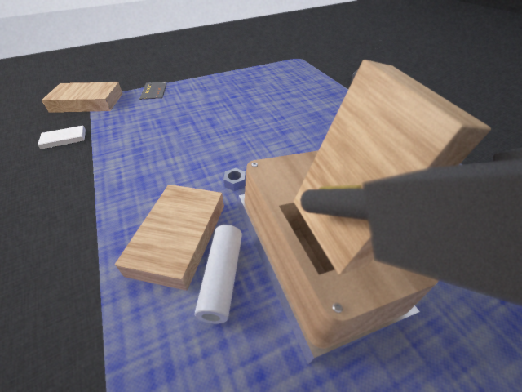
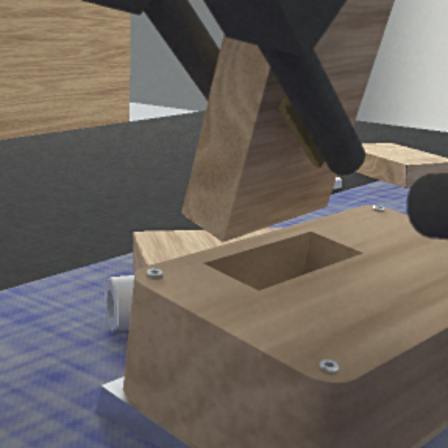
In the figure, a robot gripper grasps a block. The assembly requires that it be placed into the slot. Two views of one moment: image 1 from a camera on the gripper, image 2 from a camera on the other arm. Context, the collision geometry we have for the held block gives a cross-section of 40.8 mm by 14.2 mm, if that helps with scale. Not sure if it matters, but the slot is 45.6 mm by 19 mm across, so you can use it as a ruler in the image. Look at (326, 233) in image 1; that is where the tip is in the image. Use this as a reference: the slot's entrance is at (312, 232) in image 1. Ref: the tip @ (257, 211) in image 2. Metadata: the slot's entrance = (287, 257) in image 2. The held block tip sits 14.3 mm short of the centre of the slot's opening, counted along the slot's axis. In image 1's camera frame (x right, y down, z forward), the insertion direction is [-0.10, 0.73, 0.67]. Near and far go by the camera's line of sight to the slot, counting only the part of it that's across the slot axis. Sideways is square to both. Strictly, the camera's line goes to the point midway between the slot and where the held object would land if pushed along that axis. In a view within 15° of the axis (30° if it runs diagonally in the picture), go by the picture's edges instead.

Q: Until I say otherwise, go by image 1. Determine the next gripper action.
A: Swing the block's back end 9.2 degrees left and 5.6 degrees towards the camera, pivoting on its tip. Move the block 6 mm left and 11 mm away from the camera. Then guide it straight in.
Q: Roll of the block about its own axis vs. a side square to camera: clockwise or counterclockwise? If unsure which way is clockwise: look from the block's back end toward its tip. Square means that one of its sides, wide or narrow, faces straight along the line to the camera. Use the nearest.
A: Clockwise
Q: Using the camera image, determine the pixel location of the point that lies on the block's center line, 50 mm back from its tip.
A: (388, 139)
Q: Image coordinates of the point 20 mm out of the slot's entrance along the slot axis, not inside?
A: (322, 205)
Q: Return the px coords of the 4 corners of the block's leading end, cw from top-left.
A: (294, 202), (316, 200), (362, 268), (338, 274)
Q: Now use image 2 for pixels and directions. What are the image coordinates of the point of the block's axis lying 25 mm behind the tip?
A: (283, 122)
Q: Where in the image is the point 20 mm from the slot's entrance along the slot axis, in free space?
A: (299, 187)
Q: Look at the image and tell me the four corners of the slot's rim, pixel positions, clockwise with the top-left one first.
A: (202, 263), (311, 231), (363, 253), (258, 290)
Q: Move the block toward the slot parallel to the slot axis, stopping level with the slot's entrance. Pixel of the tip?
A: (250, 262)
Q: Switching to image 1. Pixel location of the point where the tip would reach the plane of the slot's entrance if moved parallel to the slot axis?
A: (318, 251)
